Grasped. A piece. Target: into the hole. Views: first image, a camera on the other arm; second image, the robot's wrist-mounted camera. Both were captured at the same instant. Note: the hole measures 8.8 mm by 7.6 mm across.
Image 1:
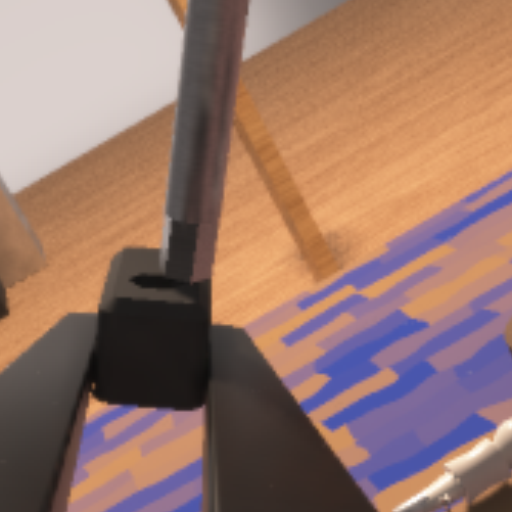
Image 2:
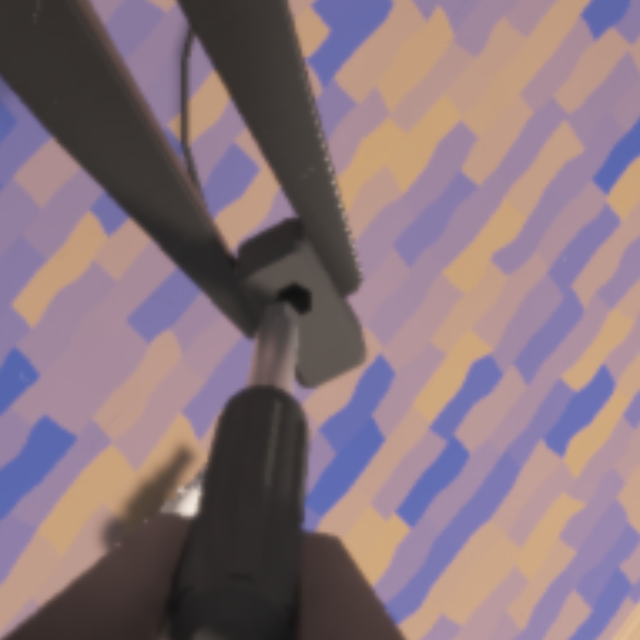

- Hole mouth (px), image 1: [156, 281]
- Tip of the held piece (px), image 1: [184, 274]
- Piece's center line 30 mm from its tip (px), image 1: [208, 83]
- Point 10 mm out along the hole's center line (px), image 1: [161, 217]
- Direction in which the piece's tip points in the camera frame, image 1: [-0.10, 0.90, 0.41]
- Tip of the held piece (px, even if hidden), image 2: [280, 319]
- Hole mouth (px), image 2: [293, 301]
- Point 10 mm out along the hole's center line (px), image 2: [295, 320]
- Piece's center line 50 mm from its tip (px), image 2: [265, 410]
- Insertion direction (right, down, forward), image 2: [0.01, -0.52, 0.86]
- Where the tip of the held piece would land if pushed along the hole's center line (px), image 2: [280, 317]
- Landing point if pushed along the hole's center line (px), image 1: [184, 280]
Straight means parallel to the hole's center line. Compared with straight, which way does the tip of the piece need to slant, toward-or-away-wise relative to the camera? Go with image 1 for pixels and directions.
Toward the camera
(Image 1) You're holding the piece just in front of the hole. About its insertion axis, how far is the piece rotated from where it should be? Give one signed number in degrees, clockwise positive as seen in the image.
+16°
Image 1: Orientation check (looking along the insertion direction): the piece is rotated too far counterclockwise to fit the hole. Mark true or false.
False
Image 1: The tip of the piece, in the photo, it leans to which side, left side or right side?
left
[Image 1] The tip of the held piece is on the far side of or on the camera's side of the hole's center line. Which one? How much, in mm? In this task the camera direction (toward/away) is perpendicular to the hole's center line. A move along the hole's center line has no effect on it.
Far side, 2 mm
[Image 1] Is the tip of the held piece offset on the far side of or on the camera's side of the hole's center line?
Far side
